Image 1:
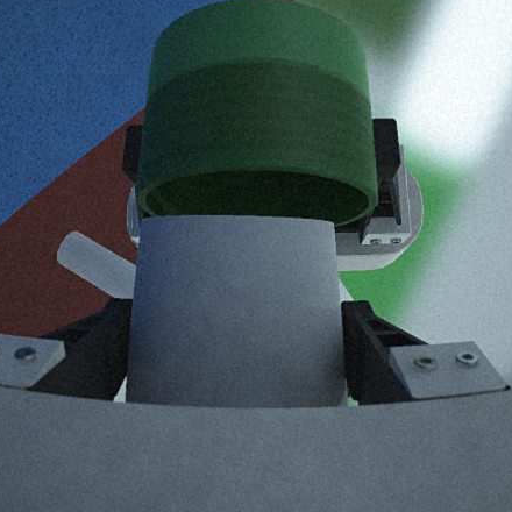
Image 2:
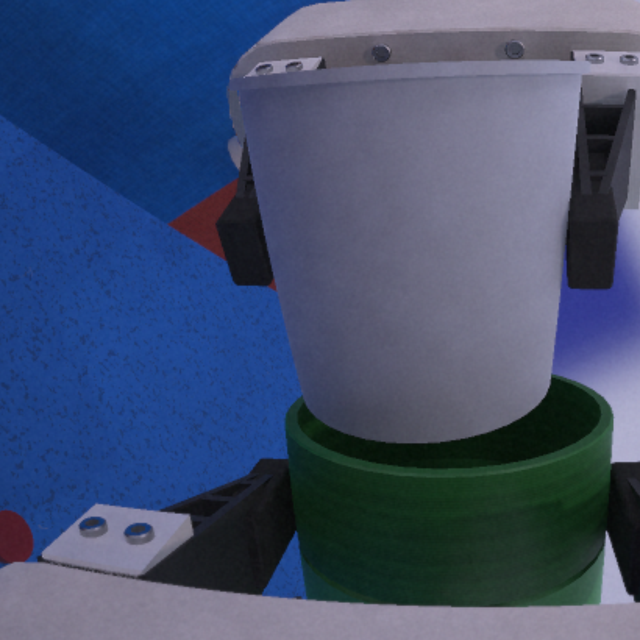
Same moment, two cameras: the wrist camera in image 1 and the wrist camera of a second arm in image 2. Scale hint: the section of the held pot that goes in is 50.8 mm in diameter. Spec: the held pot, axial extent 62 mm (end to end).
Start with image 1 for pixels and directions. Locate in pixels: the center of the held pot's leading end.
[237, 223]
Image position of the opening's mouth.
[257, 208]
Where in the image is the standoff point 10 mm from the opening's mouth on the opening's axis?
[256, 244]
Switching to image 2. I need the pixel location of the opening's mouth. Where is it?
[448, 406]
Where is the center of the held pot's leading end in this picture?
[426, 377]
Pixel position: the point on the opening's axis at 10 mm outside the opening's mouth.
[448, 358]
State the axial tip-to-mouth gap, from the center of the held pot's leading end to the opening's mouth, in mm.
5.1 mm
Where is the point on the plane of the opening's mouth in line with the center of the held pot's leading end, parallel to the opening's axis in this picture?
[426, 400]
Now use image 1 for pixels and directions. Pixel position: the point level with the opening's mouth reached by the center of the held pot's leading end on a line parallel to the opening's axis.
[238, 205]
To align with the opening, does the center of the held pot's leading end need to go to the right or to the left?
Right
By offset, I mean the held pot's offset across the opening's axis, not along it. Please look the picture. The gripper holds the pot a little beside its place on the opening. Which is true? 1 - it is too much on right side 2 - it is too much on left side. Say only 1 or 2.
2
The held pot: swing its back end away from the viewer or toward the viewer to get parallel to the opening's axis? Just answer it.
Toward
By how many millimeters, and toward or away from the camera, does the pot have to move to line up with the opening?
2.8 mm away from the camera.
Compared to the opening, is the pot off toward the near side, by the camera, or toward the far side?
Toward the near side, 2.8 mm.
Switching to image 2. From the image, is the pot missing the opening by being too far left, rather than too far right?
Yes
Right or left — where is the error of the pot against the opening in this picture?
Left
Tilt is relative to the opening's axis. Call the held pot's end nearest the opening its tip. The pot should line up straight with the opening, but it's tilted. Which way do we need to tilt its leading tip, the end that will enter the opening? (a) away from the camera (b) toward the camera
b
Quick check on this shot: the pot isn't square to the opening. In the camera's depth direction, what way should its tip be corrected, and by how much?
Toward the camera, 10°
